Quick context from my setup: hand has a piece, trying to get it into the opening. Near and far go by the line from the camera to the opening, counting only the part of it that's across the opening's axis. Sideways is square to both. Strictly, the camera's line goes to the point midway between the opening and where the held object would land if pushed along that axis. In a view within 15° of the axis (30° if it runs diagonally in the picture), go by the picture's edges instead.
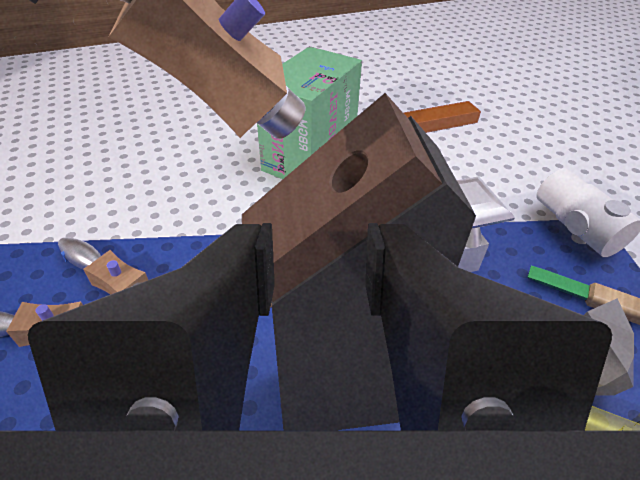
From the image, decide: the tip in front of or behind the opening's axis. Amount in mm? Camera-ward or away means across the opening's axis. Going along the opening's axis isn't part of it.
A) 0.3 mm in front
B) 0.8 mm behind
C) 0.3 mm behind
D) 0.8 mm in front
B
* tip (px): [289, 120]
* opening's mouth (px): [348, 171]
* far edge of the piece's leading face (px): [283, 115]
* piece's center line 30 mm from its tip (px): [193, 36]
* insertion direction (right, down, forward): [0.66, 0.46, 0.59]
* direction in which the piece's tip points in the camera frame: [0.66, 0.46, 0.59]
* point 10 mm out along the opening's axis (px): [325, 151]
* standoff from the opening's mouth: 23.3 mm
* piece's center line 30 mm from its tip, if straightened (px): [192, 36]
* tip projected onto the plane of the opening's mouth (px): [346, 170]
